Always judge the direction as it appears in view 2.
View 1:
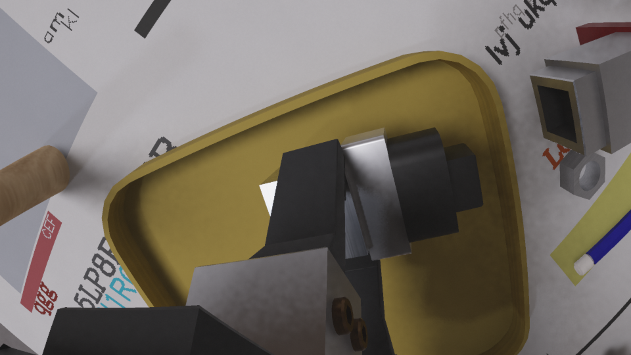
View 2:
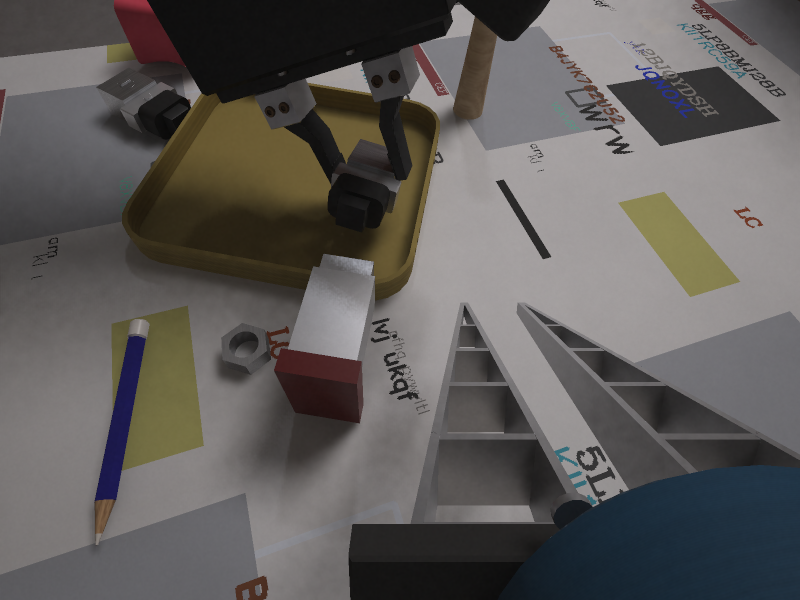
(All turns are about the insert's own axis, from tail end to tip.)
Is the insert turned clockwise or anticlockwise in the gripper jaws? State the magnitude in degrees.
30° clockwise
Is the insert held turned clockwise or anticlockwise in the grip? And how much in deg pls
30° clockwise
